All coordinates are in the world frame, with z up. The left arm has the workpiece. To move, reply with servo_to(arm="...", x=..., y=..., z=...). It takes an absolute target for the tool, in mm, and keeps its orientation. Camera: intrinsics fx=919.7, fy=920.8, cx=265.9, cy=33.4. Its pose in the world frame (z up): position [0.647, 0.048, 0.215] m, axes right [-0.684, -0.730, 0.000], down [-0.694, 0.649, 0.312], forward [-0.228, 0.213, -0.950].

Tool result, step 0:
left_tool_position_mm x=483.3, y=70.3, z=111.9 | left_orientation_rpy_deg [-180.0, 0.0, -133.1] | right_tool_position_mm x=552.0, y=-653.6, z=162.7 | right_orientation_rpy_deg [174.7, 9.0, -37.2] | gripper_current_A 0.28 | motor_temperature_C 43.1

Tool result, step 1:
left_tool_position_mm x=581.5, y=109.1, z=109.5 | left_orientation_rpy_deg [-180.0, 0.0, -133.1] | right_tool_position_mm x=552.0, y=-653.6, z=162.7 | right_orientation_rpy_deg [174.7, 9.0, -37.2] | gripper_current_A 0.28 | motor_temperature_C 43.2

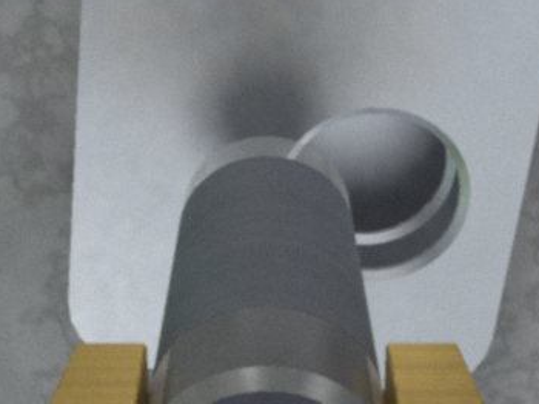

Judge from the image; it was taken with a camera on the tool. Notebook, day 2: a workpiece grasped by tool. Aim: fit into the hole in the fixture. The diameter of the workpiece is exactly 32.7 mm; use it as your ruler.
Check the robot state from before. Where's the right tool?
x=552.0, y=-653.6, z=162.7
